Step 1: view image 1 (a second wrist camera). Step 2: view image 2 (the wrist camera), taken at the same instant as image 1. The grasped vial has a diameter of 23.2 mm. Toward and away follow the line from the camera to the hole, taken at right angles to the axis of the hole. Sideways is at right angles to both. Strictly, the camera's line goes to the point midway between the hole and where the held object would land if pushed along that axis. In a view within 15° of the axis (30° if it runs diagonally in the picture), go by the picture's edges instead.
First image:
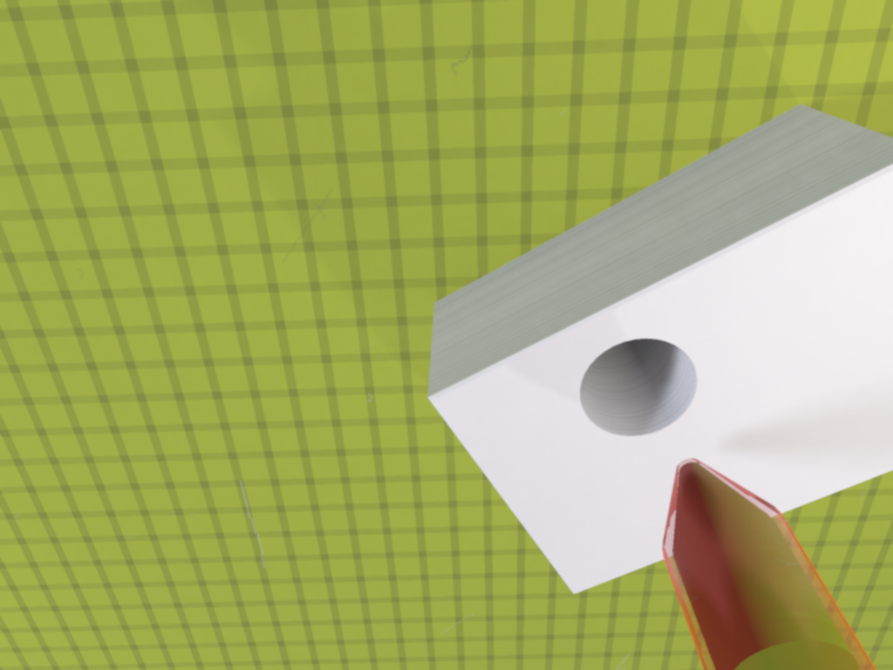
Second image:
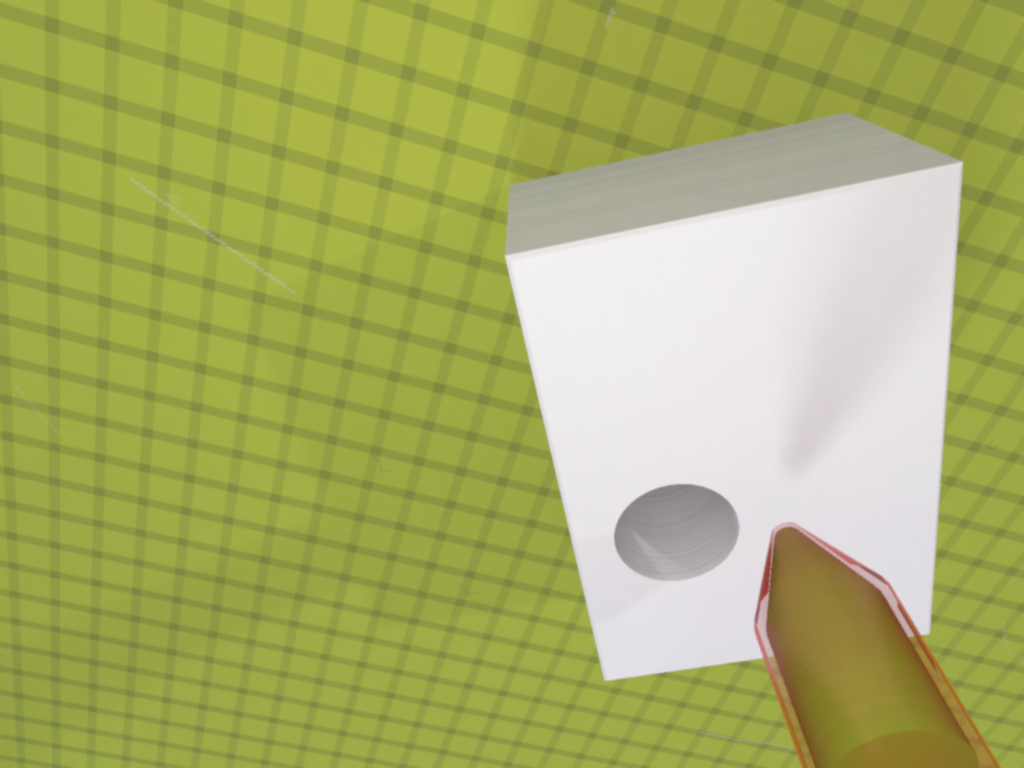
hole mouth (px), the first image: (638, 389)
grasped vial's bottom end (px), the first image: (689, 468)
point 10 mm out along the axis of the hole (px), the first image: (650, 416)
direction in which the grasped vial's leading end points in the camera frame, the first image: [0.00, -0.48, 0.88]
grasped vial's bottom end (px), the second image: (786, 534)
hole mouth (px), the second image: (676, 534)
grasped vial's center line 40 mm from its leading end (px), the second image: (872, 718)
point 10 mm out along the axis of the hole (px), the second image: (685, 569)
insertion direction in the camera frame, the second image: [0.00, -0.48, 0.88]
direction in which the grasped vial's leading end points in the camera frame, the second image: [0.00, -0.48, 0.88]
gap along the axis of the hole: 6.8 mm
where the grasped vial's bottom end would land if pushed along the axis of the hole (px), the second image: (775, 511)
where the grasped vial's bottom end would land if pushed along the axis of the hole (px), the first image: (679, 448)
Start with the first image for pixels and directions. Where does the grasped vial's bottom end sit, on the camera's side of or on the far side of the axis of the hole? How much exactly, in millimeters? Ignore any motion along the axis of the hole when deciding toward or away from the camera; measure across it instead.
far side, 19.6 mm
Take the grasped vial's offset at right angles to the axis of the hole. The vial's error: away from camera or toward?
Away from the camera.
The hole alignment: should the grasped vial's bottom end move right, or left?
left
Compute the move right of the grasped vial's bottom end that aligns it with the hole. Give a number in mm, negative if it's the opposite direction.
-2.8
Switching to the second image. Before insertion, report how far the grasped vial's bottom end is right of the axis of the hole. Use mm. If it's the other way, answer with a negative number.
19.7
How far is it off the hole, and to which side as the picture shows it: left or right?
19.7 mm to the right
